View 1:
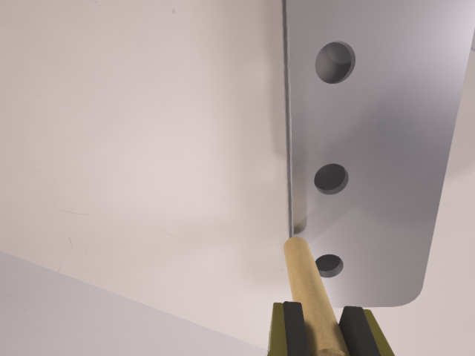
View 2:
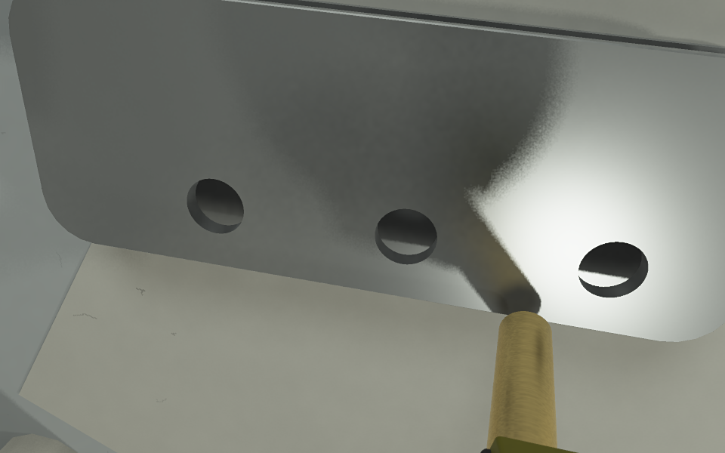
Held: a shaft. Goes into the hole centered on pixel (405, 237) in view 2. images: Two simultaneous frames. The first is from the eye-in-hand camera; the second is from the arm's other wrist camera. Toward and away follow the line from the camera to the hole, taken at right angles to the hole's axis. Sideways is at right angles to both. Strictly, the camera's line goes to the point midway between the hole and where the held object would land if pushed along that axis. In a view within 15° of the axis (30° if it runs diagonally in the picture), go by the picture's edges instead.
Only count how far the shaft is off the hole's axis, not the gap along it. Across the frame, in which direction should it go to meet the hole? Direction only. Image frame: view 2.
left
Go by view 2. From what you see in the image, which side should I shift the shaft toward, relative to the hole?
The left
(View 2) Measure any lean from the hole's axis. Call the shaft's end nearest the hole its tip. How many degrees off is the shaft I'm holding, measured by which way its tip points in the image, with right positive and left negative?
7°
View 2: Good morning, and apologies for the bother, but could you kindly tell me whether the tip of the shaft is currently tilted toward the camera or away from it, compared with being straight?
Away
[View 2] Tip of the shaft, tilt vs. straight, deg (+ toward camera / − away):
-2°
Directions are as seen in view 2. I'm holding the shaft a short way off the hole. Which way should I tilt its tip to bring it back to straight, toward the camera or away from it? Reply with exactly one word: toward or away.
toward
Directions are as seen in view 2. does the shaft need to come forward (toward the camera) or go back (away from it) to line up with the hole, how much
forward, 28 mm
